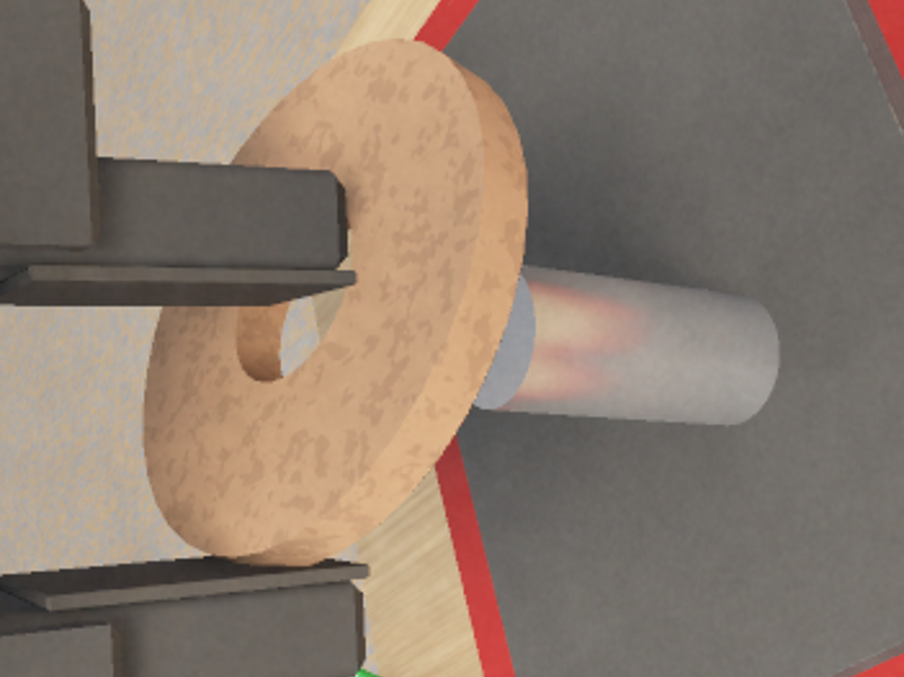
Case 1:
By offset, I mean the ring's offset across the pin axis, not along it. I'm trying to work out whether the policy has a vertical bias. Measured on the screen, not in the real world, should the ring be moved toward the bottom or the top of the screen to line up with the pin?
Bottom
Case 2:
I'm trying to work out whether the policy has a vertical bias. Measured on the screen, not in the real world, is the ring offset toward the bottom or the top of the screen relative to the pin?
Top
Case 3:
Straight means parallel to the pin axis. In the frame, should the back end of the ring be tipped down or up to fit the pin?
down
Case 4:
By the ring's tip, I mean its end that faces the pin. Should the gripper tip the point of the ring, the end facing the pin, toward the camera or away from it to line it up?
Toward the camera
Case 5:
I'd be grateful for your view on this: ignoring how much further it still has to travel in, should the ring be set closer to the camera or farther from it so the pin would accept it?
farther
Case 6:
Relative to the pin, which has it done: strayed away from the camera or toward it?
toward
